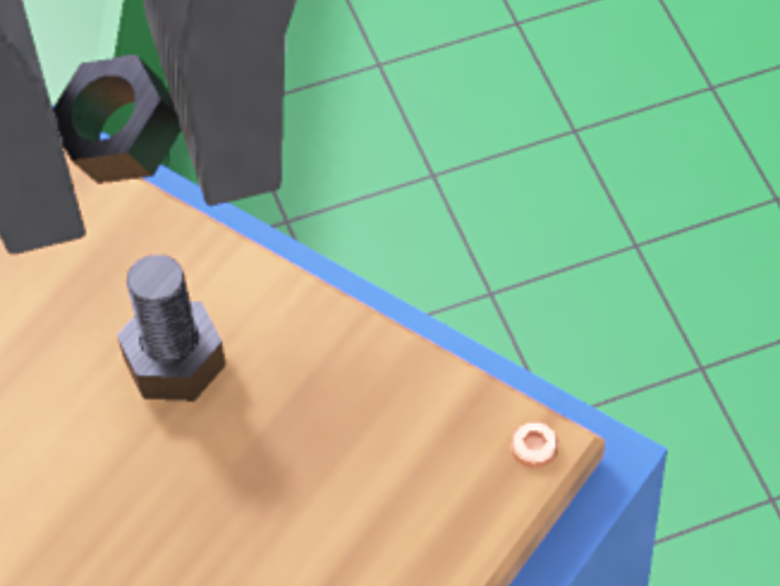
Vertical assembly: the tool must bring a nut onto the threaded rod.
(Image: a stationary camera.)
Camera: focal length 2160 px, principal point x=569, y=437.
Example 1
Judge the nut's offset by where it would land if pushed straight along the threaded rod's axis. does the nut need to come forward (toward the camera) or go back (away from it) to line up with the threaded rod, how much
back, 3.6 mm
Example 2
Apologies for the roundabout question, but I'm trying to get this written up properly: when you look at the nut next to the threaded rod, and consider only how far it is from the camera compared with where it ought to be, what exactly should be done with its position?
Move it farther from the camera
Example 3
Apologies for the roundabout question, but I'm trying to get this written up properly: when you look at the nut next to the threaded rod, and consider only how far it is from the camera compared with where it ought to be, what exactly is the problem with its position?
It's too close to the camera
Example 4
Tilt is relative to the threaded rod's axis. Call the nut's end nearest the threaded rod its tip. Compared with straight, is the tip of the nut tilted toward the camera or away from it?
The tip is tilted 5° away from the camera.
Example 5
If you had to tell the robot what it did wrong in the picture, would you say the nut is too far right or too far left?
I'd say it's too far right.
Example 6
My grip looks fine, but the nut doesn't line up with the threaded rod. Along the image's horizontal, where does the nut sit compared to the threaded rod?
To the right of it.
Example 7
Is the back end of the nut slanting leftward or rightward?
It slants leftward.
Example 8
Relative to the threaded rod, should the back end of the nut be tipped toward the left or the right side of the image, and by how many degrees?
Toward the right side, 22 degrees
